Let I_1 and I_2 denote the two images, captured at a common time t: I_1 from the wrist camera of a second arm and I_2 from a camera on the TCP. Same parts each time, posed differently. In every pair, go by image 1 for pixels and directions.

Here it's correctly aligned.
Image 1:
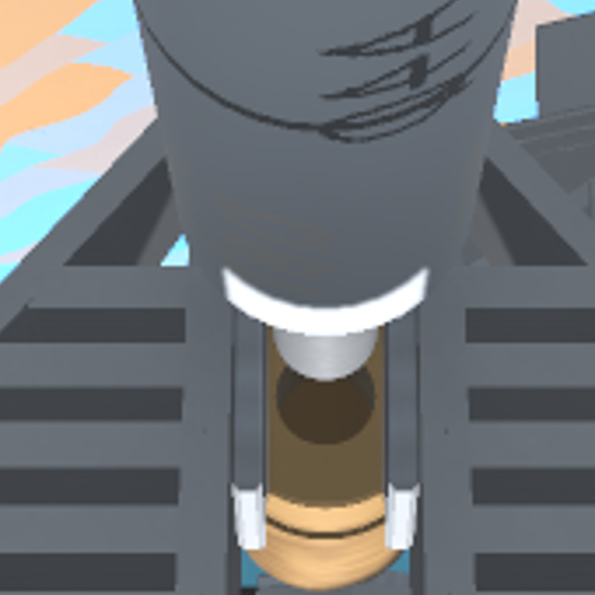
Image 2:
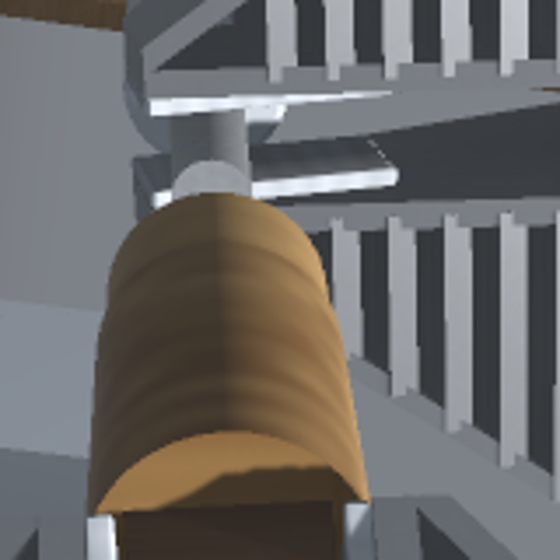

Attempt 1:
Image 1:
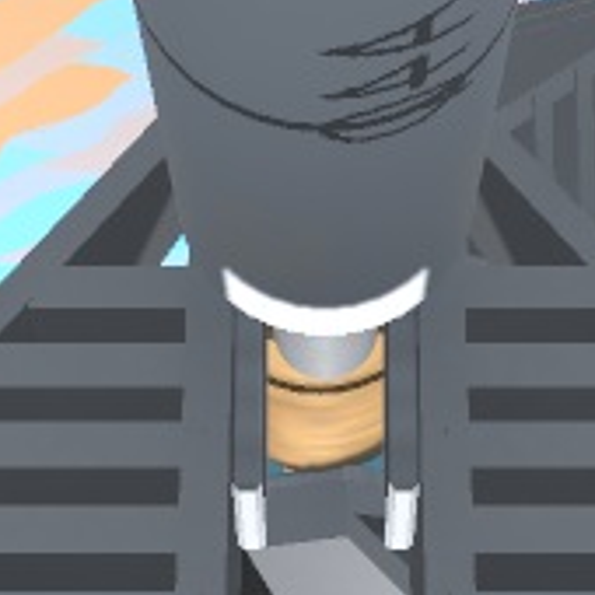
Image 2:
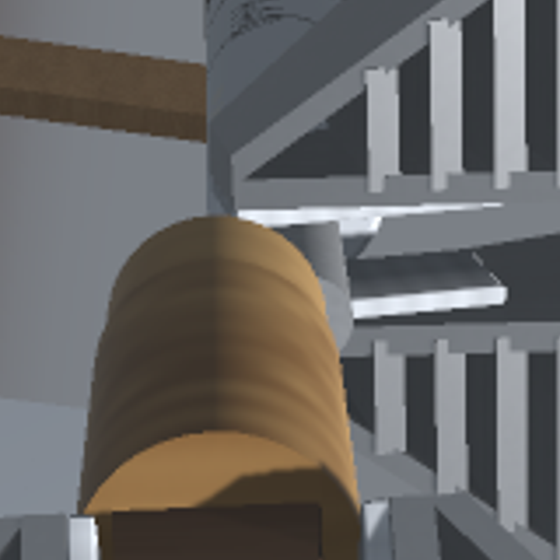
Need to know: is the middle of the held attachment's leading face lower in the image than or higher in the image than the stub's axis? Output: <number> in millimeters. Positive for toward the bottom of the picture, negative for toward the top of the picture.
-5.6

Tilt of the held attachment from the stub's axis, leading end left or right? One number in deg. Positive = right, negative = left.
0
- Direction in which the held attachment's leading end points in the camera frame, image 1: [0.00, -0.26, -0.97]

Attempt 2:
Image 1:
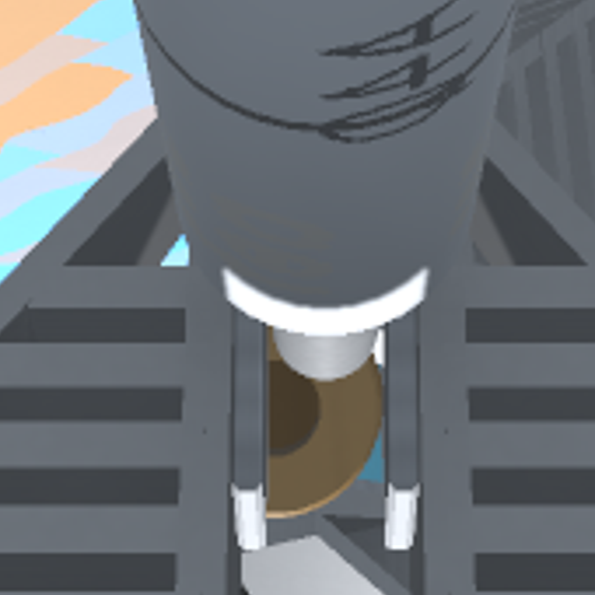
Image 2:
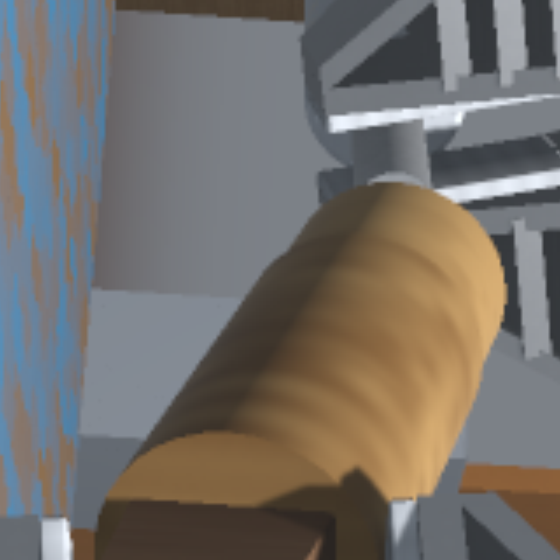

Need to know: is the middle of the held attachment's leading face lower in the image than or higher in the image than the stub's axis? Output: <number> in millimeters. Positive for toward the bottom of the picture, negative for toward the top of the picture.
-0.1

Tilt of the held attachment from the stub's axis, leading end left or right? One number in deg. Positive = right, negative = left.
0
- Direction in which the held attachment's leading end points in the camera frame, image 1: [0.01, -0.03, -1.00]
